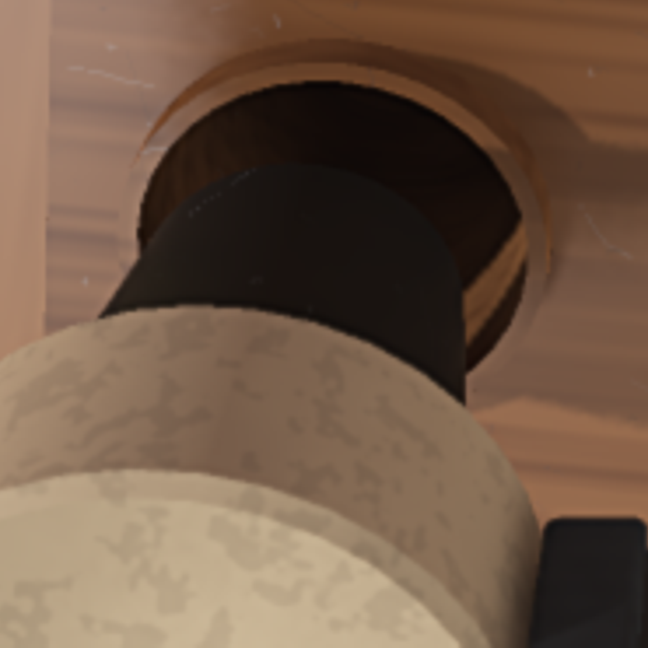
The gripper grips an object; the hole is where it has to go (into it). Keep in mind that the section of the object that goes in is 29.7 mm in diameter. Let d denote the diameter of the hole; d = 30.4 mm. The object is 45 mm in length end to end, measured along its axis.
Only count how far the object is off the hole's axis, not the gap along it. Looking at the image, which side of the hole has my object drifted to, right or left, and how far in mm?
Left, 1.0 mm
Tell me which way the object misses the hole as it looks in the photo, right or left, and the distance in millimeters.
Left, 1.0 millimeters
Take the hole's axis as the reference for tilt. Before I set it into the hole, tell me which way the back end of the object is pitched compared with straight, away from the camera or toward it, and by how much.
Toward the camera by 2°
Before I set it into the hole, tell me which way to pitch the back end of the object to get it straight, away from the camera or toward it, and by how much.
Away from the camera by 2°
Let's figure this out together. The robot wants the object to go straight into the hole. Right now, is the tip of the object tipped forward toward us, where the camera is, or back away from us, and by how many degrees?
Back away from us, 2 degrees.
